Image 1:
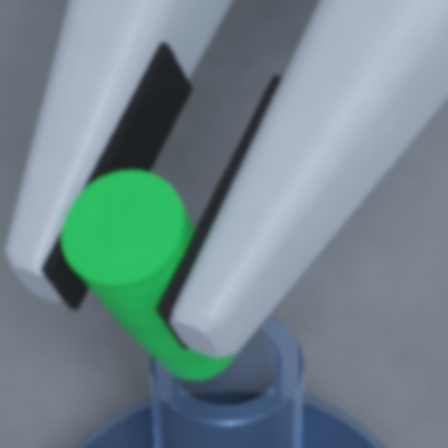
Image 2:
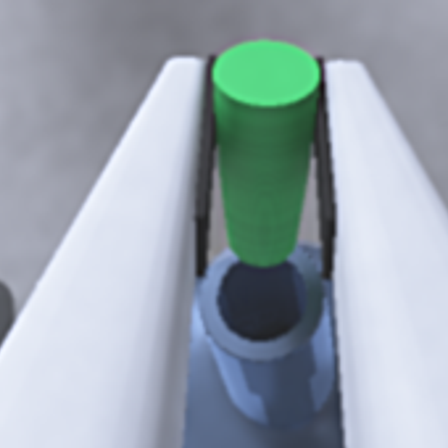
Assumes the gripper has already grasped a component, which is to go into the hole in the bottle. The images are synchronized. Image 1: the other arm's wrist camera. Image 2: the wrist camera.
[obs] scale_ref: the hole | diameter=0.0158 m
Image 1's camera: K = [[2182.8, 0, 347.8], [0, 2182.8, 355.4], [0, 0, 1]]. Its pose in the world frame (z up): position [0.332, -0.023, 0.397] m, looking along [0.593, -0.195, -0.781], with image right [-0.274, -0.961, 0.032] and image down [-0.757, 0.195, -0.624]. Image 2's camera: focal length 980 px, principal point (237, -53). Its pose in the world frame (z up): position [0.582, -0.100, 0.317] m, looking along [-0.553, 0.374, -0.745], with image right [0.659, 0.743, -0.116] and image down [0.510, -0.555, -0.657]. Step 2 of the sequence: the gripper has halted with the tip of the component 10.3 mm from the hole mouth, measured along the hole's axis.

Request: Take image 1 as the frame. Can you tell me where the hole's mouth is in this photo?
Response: (226, 362)
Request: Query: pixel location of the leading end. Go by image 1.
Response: (199, 341)
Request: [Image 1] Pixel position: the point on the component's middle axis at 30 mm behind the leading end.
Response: (134, 244)
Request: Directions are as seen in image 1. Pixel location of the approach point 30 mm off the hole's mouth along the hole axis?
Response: (224, 221)
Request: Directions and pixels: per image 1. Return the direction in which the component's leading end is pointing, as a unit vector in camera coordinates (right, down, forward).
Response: [0.21, 0.40, 0.89]
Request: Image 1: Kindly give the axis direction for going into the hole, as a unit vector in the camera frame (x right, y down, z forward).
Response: [-0.03, 0.62, 0.78]
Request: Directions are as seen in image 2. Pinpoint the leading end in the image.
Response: (262, 238)
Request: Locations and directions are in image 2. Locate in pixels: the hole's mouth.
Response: (261, 296)
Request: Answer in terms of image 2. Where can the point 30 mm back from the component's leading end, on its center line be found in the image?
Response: (265, 97)
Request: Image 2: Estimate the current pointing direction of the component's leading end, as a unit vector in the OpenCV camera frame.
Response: [0.00, 0.87, 0.50]
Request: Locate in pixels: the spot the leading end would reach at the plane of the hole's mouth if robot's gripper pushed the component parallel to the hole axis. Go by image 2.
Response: (268, 264)
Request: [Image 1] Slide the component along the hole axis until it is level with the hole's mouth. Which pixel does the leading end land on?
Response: (200, 386)
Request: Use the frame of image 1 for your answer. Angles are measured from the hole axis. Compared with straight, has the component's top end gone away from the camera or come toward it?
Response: Toward
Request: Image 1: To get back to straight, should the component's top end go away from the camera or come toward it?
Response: Away
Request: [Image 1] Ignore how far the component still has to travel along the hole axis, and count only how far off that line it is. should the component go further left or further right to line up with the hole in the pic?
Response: further right
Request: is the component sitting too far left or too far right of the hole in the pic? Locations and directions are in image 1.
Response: too far left
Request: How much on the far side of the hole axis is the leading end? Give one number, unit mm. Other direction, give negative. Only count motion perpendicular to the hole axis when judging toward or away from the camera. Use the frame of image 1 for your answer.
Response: -4.4
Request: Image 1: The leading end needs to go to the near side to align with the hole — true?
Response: no
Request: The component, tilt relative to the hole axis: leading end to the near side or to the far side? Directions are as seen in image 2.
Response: near side
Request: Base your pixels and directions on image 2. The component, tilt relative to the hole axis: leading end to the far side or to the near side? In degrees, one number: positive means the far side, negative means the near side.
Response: -17
